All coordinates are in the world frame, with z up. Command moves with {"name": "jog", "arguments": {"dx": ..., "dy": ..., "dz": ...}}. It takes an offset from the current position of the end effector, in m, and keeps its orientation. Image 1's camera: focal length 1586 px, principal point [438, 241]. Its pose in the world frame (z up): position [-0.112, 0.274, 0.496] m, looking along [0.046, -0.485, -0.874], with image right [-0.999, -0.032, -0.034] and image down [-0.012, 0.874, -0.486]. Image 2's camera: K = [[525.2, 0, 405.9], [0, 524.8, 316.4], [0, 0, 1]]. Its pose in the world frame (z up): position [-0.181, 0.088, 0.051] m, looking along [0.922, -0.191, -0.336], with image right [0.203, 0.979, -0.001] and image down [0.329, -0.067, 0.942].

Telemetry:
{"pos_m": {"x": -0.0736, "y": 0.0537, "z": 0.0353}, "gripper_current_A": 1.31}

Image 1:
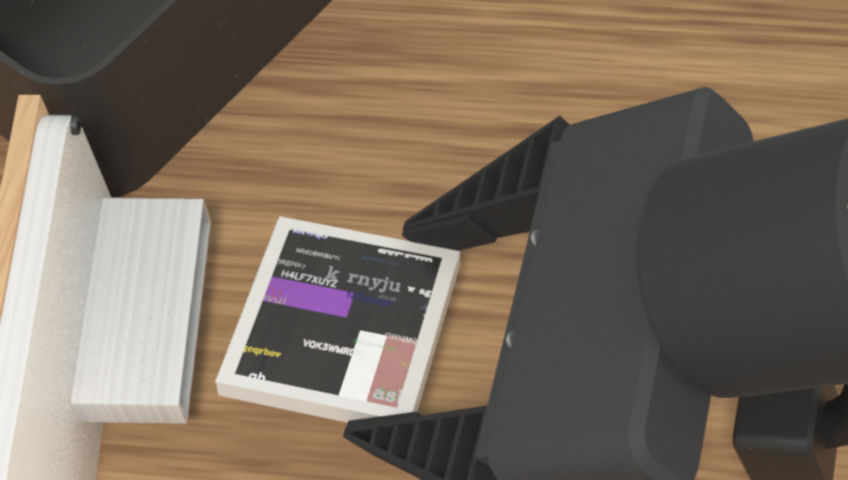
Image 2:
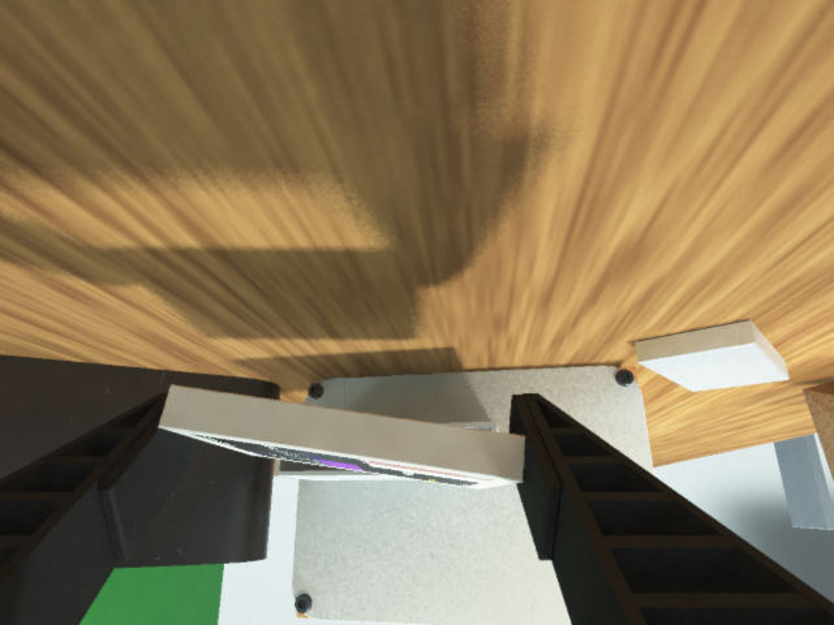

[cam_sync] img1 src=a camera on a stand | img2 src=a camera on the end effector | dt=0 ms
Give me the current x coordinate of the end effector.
-0.0736
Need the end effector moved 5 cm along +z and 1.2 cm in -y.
{"name": "jog", "arguments": {"dx": 0.0000, "dy": -0.0120, "dz": 0.0500}}
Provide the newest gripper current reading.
1.31 A
